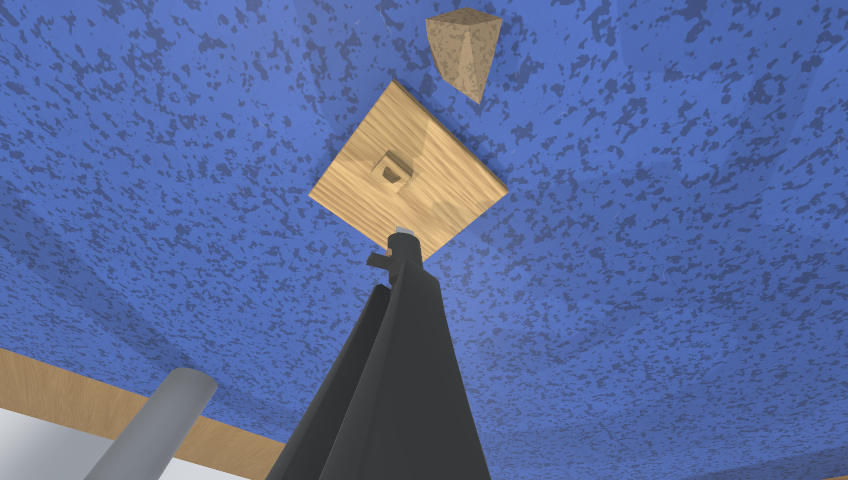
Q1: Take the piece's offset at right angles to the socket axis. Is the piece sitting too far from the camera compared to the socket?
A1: Yes
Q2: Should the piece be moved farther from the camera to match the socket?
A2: No
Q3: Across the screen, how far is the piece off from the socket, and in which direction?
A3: 13.2 mm to the right
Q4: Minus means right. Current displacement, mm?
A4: -13.2 mm
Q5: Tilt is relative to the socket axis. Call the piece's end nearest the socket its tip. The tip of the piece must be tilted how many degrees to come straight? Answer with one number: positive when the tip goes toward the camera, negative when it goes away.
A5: -6.3°
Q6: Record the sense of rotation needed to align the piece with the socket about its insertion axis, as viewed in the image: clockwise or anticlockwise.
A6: clockwise
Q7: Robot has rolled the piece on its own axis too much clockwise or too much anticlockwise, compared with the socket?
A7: anticlockwise
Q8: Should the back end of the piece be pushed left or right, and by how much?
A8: Left, 13.9°
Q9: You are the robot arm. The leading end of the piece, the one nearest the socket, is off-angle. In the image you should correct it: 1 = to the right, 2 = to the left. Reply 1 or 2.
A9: 1
